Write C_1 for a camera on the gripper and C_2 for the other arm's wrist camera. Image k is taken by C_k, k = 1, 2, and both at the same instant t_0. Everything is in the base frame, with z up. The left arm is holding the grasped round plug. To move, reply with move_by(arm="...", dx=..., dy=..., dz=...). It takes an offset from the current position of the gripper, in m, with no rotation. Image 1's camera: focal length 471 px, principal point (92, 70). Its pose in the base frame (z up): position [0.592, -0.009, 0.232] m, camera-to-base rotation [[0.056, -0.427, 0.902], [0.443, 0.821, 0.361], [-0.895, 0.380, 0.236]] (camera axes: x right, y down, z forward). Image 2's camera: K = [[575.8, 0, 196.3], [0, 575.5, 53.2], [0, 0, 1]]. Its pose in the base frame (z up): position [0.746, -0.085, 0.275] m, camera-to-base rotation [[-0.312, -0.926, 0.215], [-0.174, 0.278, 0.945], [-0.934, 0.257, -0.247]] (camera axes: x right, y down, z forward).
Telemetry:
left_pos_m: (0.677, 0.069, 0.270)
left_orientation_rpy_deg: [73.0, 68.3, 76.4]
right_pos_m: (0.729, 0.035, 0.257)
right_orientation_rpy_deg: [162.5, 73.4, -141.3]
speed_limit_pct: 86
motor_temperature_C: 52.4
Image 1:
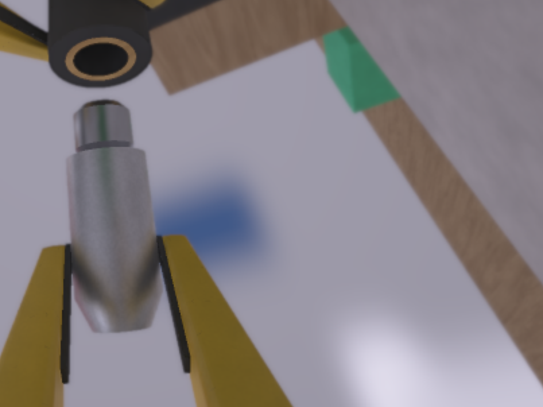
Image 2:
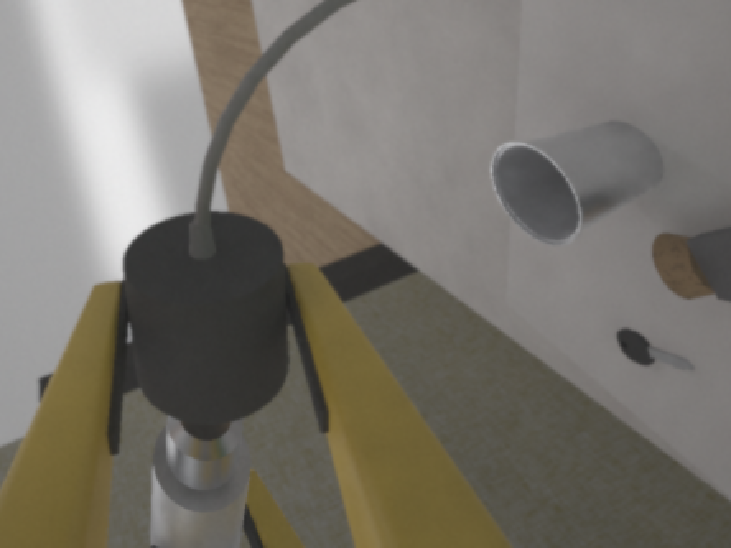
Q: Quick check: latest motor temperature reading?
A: 52.4 C
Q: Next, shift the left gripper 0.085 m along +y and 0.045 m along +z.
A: move_by(arm="left", dx=0.000, dy=0.085, dz=0.045)
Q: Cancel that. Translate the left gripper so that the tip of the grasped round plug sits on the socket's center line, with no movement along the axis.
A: move_by(arm="left", dx=-0.001, dy=-0.002, dz=-0.002)
